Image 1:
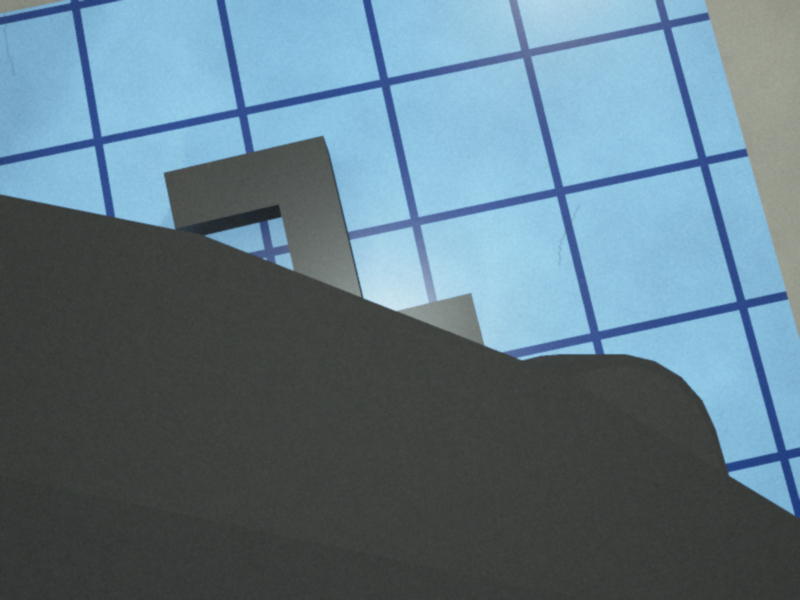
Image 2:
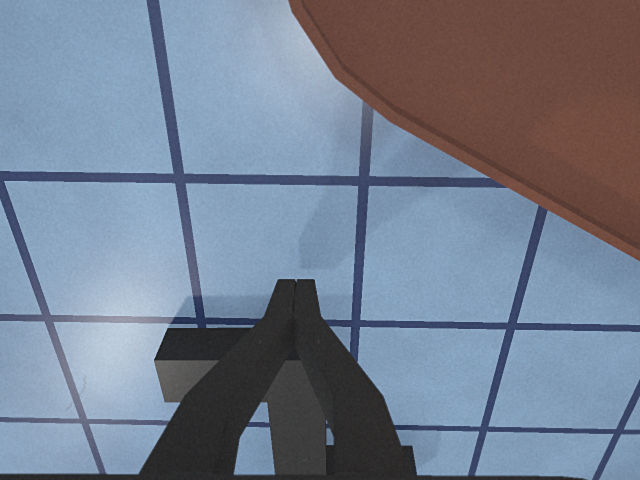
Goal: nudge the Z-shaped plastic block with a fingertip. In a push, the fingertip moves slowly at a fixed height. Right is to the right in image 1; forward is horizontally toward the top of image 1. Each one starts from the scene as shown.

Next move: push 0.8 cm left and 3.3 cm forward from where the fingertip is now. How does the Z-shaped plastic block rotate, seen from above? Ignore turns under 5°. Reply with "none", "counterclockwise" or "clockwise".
none

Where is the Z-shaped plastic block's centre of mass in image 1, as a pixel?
[325, 264]

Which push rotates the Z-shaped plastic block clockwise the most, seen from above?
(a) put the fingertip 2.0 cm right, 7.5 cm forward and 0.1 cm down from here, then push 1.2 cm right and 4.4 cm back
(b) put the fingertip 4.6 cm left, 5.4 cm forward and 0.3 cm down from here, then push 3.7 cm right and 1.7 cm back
(a)

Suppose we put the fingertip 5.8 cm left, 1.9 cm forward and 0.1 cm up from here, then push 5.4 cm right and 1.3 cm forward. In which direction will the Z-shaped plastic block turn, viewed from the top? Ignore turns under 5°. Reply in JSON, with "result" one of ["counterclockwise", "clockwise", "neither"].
{"result": "counterclockwise"}

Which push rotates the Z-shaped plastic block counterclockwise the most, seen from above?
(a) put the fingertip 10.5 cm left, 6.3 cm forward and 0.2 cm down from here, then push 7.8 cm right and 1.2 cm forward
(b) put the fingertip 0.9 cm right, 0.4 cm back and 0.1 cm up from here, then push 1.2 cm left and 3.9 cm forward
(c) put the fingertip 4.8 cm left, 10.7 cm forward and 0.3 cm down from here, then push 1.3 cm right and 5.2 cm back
(c)

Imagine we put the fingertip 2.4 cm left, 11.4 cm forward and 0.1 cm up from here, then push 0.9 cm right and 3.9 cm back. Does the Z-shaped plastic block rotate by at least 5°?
No.

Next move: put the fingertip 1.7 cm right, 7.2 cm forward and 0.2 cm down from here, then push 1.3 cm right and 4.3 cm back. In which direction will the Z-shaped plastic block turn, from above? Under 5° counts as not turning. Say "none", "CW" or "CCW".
CW

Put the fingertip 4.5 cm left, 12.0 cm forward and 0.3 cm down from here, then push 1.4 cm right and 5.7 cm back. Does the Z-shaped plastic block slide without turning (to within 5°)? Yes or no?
No

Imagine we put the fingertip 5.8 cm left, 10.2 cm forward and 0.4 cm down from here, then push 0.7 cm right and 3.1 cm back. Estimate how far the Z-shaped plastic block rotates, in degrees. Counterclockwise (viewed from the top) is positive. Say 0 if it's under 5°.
11

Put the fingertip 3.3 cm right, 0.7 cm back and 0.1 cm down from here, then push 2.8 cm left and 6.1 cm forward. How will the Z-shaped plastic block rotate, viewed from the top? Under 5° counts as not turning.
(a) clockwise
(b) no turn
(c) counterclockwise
c
